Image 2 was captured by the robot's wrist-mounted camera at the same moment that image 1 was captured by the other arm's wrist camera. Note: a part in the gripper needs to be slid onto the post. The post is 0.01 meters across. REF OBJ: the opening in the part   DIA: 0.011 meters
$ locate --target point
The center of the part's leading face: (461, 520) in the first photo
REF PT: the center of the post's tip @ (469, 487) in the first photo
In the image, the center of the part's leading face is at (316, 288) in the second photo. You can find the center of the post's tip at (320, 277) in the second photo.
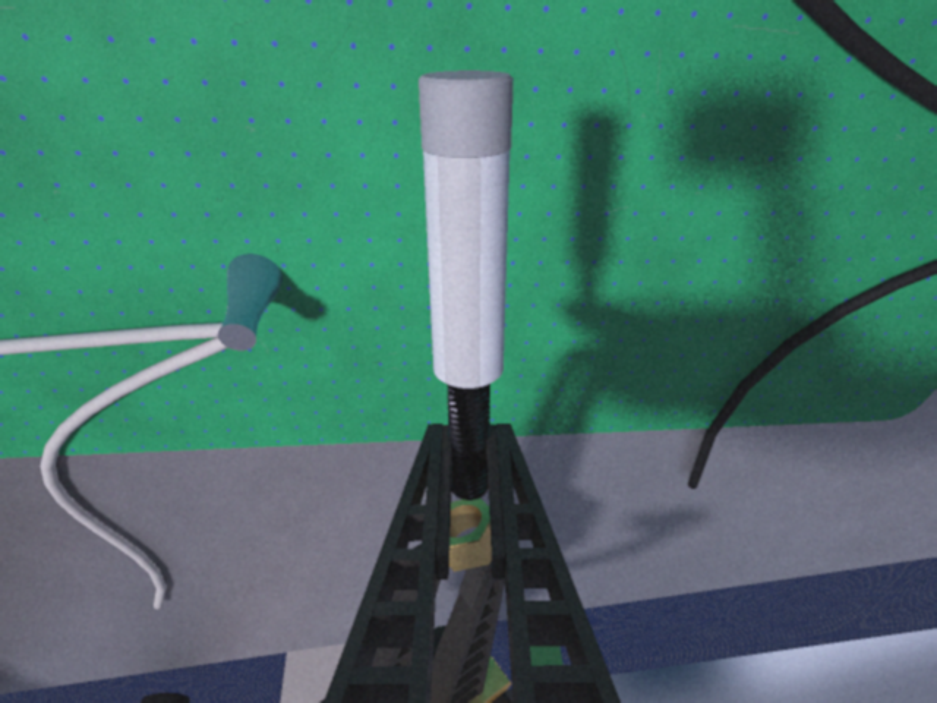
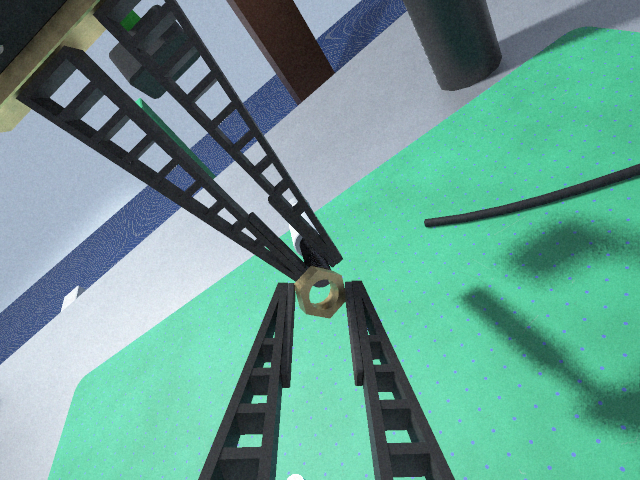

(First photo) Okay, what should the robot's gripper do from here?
Swing the part's tail end 17.1° to the left and 4.0° away from the viewer, pivoting on its leading end. Shift the part 2 mm to the right and 2 mm away from the viewer. Then guide it straight on.
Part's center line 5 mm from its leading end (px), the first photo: (467, 534)
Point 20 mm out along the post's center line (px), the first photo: (470, 540)
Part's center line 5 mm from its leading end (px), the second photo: (320, 292)
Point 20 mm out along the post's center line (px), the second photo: (329, 303)
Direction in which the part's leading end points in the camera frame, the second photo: [-0.33, -0.12, 0.94]
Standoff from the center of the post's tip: 10 mm
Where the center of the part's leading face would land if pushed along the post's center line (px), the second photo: (313, 277)
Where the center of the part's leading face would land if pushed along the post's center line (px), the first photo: (460, 493)
